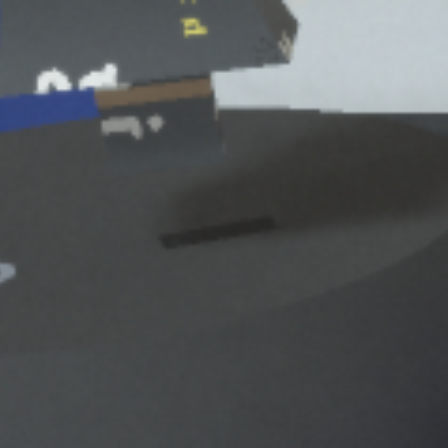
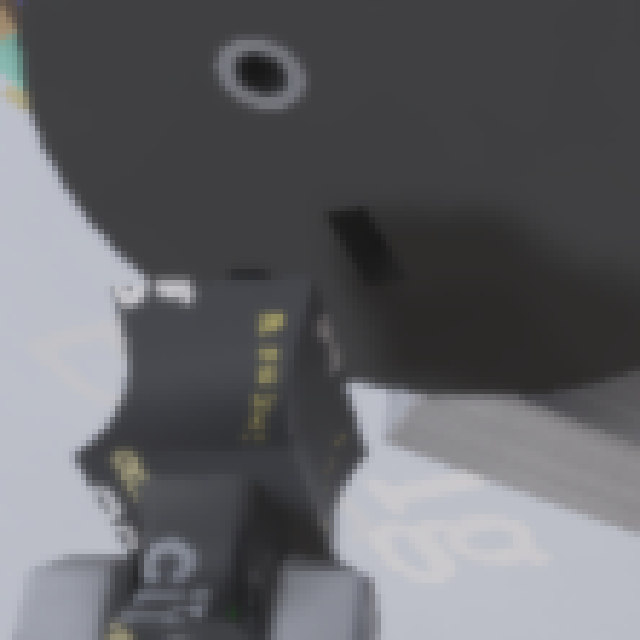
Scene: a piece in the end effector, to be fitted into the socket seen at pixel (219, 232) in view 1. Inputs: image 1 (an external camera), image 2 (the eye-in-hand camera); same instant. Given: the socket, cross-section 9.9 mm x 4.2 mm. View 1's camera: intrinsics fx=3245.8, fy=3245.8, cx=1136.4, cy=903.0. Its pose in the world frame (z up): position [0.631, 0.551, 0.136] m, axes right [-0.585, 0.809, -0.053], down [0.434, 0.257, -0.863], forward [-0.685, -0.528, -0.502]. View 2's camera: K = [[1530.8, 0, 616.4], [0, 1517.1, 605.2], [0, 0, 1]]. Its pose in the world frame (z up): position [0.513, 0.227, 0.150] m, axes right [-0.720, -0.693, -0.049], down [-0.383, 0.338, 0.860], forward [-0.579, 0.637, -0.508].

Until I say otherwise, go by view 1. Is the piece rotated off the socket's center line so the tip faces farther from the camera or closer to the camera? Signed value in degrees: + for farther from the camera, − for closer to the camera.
-3
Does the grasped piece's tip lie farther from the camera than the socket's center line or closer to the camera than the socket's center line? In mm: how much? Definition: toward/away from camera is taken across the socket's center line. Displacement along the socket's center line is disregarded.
closer, 7.9 mm
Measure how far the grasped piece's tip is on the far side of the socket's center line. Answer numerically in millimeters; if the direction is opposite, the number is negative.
-7.9
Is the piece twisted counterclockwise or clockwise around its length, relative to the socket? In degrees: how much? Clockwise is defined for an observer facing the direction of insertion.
clockwise, 14°
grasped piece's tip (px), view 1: (170, 165)
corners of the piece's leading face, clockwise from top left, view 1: (119, 167), (224, 154), (221, 163), (115, 175)
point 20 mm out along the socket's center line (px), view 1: (172, 1)
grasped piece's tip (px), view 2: (260, 302)
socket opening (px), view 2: (366, 247)
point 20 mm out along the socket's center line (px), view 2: (336, 416)
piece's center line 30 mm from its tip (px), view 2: (217, 581)
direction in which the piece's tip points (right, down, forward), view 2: [-0.01, -0.85, 0.52]
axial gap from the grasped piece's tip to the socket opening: 8.6 mm
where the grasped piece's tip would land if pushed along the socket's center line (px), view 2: (275, 232)
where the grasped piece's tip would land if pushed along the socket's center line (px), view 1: (191, 264)
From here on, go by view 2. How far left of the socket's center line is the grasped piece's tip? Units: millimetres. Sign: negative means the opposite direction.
8.3
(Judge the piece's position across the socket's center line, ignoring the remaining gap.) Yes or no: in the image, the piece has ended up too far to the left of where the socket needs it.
Yes
